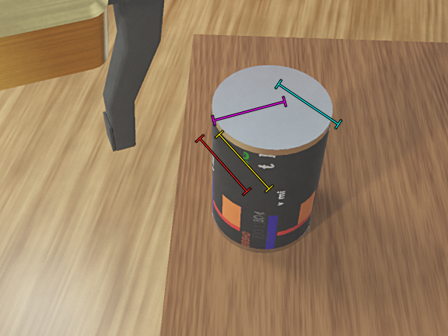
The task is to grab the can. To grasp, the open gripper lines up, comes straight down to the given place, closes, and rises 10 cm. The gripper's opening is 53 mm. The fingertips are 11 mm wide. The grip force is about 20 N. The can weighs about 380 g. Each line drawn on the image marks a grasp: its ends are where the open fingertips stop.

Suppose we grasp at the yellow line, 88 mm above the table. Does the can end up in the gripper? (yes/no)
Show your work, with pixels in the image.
Open fingertips: (219, 134) and (269, 188)
Way in: a finger hits the can at (226, 106).
Answer: no
